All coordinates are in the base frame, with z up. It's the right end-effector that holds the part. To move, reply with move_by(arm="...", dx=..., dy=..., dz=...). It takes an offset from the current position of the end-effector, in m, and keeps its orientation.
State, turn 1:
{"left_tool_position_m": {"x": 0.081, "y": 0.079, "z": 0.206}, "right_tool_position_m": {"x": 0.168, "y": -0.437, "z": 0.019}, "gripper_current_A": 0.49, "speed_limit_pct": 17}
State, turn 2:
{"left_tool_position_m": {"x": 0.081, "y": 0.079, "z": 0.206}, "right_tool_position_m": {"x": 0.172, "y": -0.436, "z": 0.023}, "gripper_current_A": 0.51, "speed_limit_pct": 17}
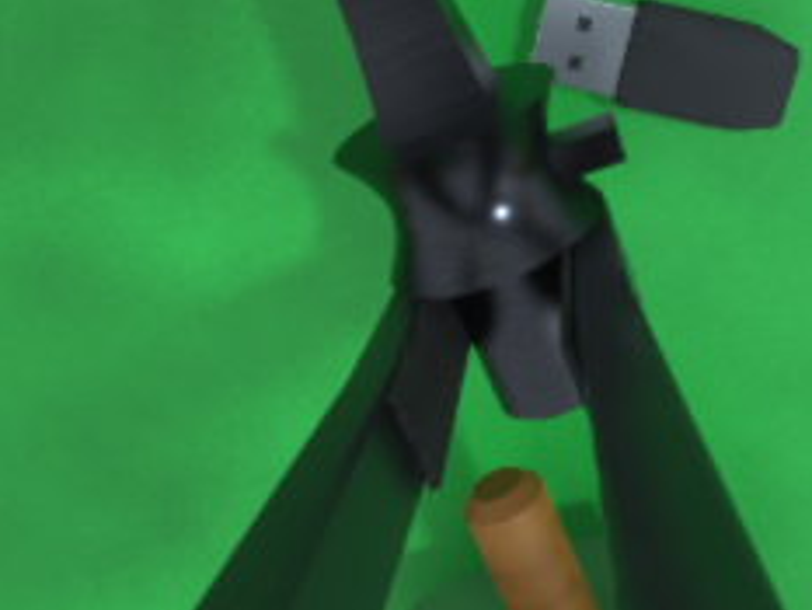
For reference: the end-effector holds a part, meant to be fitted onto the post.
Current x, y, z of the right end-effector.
{"x": 0.172, "y": -0.436, "z": 0.023}
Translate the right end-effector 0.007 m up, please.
move_by(arm="right", dx=0.000, dy=0.000, dz=0.007)
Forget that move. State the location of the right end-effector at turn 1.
{"x": 0.168, "y": -0.437, "z": 0.019}
